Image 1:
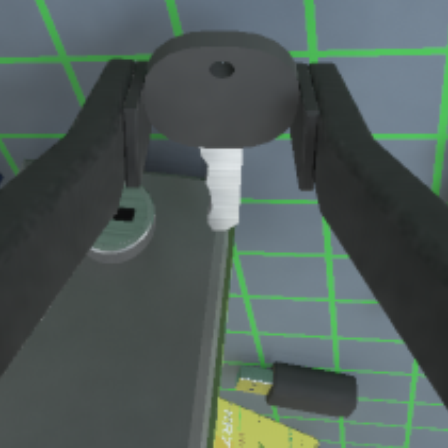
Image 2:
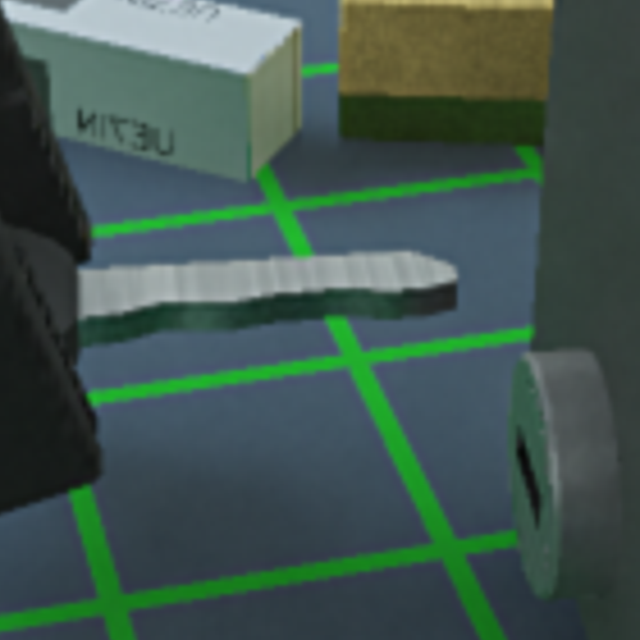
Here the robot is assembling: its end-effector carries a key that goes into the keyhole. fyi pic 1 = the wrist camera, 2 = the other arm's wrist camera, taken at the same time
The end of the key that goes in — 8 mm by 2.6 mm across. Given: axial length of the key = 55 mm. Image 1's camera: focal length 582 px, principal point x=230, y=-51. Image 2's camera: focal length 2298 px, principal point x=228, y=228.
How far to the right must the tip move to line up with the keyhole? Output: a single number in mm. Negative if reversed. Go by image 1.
-21.8
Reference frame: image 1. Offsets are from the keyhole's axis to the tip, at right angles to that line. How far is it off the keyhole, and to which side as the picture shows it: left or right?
21.8 mm to the right
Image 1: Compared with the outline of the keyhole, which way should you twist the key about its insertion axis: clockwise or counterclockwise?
Twist it clockwise.
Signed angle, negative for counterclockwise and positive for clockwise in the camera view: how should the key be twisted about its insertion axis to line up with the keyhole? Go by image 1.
6°
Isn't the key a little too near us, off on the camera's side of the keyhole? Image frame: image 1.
Yes
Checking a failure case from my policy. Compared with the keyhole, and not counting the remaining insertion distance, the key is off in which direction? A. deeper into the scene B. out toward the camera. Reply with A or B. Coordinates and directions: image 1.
B
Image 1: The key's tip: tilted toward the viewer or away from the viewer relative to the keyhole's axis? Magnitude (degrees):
0°
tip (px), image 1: x=219, y=224
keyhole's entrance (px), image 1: x=114, y=213
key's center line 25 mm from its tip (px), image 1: x=220, y=153
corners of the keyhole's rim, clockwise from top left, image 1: x=97, y=204, x=135, y=208, x=132, y=222, x=93, y=218
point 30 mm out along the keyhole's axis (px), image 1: x=99, y=126
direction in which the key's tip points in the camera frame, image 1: [-0.02, 0.81, 0.58]
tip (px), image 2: x=454, y=287
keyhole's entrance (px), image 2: x=529, y=475
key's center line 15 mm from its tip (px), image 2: x=261, y=298
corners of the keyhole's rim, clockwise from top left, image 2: x=519, y=421, x=542, y=496, x=539, y=532, x=517, y=456
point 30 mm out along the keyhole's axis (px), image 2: x=95, y=500
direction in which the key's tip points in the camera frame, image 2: [1.00, -0.06, 0.05]
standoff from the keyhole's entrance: 1.6 mm
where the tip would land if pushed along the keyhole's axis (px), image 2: x=475, y=286
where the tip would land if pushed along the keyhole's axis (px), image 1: x=218, y=228
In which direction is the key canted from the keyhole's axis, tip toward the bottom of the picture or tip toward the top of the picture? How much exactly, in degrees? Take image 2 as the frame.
0°
